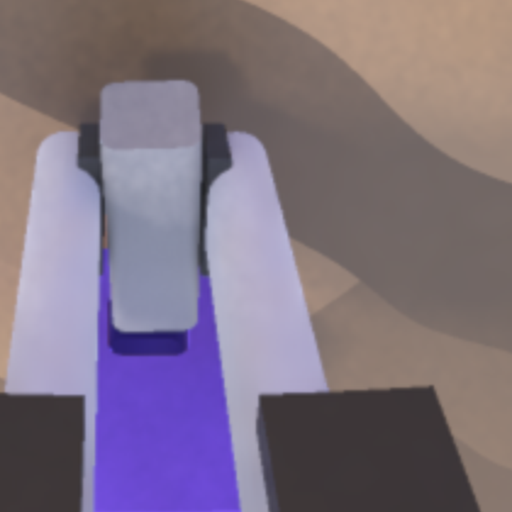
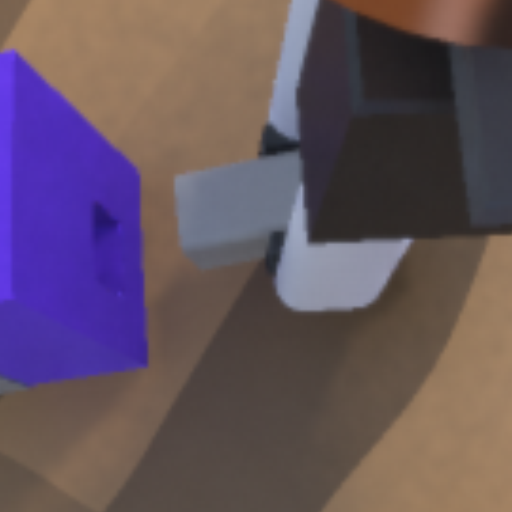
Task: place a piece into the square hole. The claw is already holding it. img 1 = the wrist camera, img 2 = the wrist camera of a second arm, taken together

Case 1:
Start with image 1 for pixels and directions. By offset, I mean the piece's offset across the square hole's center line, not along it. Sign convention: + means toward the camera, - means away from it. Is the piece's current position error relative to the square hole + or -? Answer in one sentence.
The error is +.
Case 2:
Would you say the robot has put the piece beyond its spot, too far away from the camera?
No
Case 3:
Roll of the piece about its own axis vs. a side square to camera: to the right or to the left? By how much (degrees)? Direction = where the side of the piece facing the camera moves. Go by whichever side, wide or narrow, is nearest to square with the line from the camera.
0°
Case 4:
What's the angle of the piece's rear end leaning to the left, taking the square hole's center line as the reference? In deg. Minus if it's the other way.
3
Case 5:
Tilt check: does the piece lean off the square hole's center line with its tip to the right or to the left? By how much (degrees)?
right, 3°
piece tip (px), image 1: (154, 297)
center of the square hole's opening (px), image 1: (148, 322)
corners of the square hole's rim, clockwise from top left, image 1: (109, 291), (185, 291), (188, 353), (109, 353)
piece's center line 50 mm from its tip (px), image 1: (150, 119)
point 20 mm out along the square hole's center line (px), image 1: (151, 268)
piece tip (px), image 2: (189, 223)
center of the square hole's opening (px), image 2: (109, 249)
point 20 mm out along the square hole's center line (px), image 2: (195, 234)
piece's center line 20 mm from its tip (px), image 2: (283, 204)
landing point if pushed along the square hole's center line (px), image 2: (93, 240)
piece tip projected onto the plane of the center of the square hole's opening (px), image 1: (151, 354)
